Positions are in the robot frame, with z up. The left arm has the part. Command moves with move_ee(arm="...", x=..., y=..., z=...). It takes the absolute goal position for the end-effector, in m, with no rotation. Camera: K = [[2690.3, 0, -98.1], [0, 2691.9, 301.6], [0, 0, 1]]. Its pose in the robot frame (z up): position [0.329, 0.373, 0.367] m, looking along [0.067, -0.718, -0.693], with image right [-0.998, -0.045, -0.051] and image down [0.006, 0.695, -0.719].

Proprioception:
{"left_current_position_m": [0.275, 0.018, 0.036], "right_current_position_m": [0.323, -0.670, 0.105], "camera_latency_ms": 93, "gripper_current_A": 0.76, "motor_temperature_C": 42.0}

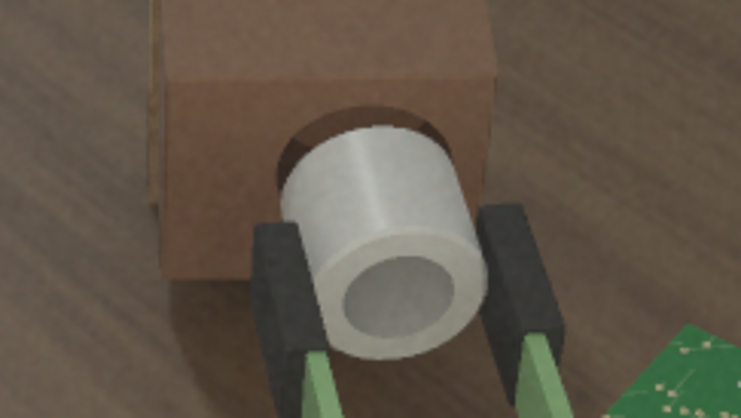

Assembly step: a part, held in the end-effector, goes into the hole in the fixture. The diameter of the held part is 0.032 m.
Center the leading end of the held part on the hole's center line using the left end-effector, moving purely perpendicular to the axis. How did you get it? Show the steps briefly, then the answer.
Now at [0.275, 0.018, 0.036]
Move by [0.000, 0.000, -0.002]
x: 0.275 + 0.000 = 0.275
y: 0.018 + 0.000 = 0.018
z: 0.036 - 0.002 = 0.034
=> move_ee(arm="left", x=0.275, y=0.018, z=0.034)
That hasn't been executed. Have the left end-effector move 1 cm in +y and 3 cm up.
move_ee(arm="left", x=0.275, y=0.028, z=0.066)
